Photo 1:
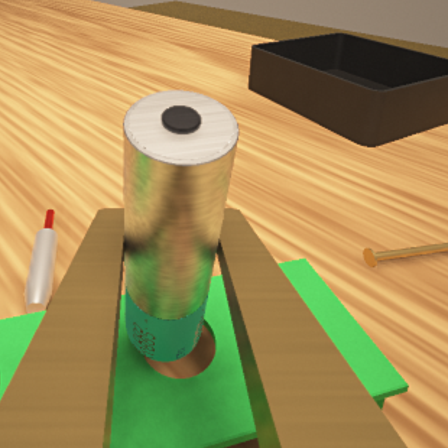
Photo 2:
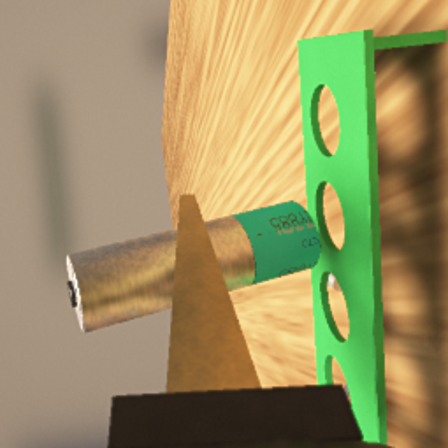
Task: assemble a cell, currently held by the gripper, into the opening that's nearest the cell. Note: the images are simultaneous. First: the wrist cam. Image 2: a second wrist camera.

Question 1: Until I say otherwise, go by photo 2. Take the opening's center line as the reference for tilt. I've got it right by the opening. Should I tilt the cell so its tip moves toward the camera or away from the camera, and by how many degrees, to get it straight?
Tip toward the camera, 12°
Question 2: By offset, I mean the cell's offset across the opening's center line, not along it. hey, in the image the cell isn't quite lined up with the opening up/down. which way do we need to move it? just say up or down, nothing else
up
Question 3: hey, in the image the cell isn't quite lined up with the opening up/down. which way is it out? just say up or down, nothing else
down
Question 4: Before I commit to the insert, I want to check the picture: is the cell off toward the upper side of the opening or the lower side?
It's off toward the lower side in the picture.
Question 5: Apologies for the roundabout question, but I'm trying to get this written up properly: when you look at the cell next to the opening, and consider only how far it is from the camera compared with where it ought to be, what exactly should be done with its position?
Move it closer to the camera
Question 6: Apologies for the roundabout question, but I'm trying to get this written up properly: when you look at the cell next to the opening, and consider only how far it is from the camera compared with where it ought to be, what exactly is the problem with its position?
It's too far from the camera
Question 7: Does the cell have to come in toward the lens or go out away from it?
in
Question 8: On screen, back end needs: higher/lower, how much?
Higher, 7°
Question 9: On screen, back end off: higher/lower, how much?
Lower, 7°
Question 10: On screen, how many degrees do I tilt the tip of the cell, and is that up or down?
7°, down
